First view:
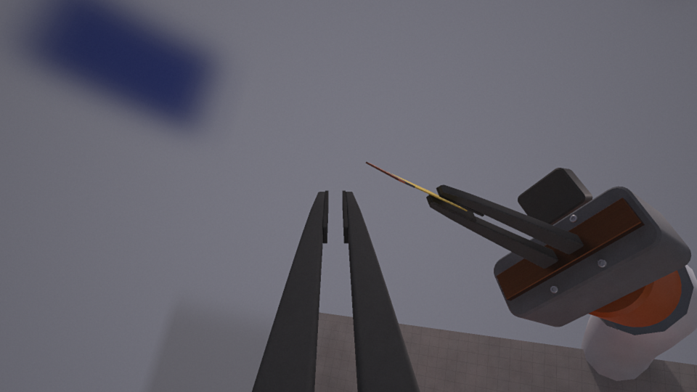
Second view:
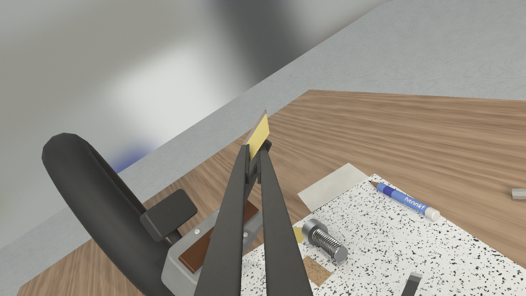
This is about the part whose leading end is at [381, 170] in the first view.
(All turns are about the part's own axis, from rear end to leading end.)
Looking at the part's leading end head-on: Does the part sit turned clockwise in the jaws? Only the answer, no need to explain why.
No

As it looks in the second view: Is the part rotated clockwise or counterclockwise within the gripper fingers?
Clockwise

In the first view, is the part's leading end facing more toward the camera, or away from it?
Toward

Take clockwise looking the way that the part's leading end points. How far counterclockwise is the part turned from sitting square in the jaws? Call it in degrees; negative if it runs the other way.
-31.7
